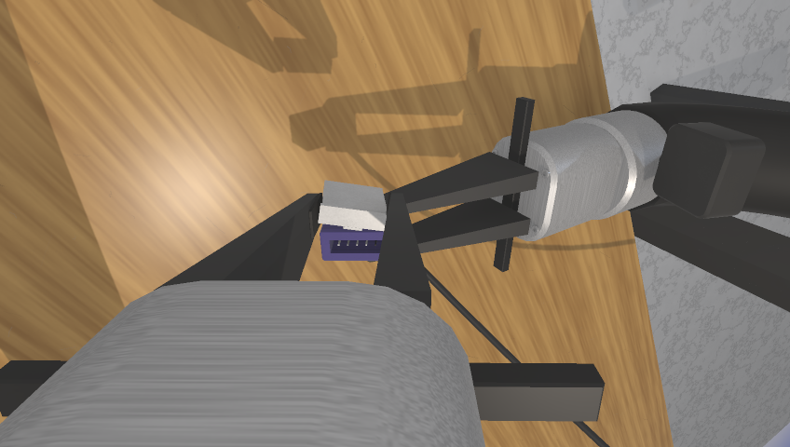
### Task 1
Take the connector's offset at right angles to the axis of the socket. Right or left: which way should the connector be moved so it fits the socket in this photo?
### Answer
right

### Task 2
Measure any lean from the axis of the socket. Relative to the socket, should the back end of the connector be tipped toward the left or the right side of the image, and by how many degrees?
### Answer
Toward the left side, 7 degrees

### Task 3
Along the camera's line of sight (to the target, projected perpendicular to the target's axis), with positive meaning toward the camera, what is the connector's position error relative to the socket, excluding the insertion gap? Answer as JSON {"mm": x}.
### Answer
{"mm": 28}

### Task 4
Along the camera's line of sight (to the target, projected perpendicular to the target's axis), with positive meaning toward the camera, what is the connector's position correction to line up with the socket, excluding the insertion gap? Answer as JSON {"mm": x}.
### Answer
{"mm": -28}

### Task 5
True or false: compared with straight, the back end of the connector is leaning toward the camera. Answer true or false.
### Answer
true

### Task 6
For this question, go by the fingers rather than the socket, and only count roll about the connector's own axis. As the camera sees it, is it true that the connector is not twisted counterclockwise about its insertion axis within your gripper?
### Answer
Yes

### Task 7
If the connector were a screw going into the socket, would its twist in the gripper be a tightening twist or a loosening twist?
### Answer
It would be a tightening twist of 12 degrees.

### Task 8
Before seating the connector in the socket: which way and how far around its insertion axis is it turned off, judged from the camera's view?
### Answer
clockwise 12°

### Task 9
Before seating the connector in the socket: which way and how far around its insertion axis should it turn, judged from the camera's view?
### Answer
counterclockwise 12°
